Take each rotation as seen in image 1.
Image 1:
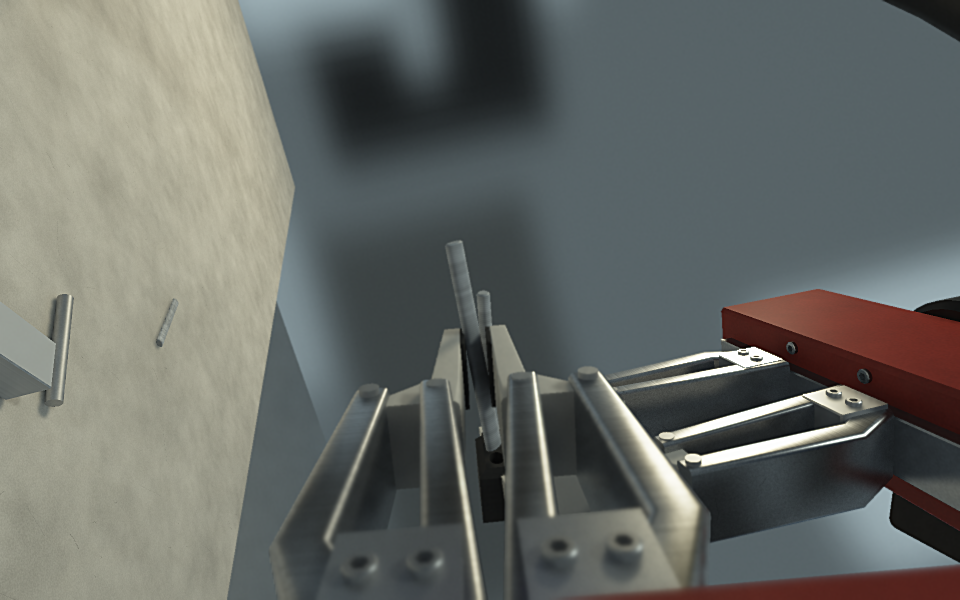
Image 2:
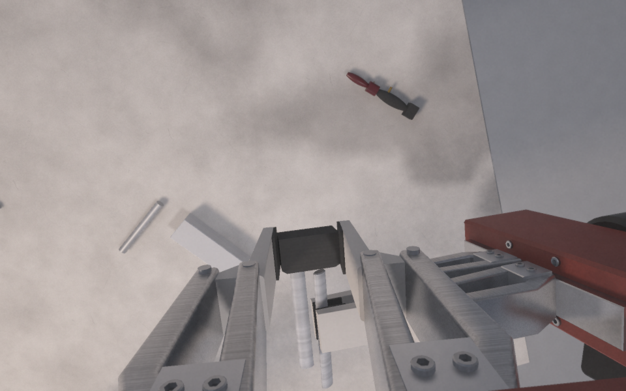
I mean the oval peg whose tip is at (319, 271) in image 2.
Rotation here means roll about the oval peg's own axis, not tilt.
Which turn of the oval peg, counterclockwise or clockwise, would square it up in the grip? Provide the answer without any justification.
Counterclockwise
